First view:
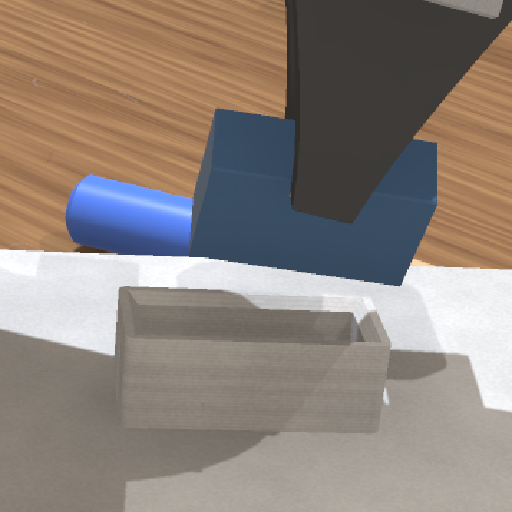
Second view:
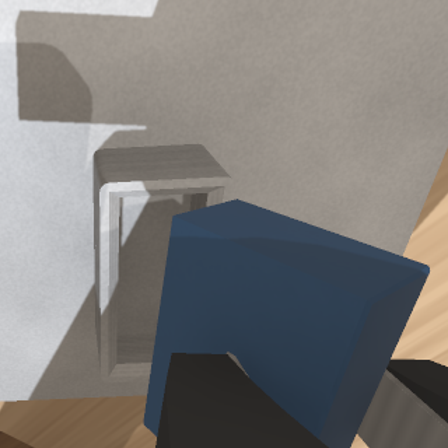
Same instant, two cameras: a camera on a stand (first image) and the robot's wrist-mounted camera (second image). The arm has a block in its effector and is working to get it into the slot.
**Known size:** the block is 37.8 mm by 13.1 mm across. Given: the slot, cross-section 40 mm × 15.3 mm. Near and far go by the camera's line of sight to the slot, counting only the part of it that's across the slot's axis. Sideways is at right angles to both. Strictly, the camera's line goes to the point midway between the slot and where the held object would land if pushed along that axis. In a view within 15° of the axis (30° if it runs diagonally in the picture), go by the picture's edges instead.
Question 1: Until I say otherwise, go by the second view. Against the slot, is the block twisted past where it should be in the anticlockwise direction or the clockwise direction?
clockwise

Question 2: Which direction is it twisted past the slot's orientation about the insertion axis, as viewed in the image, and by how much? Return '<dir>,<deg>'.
clockwise,6

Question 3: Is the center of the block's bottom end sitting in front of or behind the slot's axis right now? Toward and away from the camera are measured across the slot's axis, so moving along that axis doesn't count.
in front

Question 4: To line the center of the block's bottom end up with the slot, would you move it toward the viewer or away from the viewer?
away

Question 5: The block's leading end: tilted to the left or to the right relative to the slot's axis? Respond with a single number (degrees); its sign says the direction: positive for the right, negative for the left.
-32

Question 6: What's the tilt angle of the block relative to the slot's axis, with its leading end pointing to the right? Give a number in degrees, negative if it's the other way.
-32

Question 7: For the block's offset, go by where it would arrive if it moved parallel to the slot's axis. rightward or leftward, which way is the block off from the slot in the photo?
rightward

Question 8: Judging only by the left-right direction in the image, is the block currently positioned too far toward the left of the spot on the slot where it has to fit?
No
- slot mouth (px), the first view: (252,315)
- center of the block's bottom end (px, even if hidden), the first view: (296,242)
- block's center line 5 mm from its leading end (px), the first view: (301,225)
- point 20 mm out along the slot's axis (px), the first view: (263,211)
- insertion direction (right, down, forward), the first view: [-0.09, 0.87, 0.48]
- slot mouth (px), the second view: (158,295)
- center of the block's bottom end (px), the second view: (184,319)
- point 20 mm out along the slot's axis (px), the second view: (182,371)
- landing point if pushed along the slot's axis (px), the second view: (165,267)
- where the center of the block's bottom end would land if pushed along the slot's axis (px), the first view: (287,318)

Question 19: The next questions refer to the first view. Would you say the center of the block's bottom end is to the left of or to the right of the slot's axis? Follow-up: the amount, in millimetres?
6.3 mm right

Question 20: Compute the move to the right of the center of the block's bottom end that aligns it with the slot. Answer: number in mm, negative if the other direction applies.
-6.3
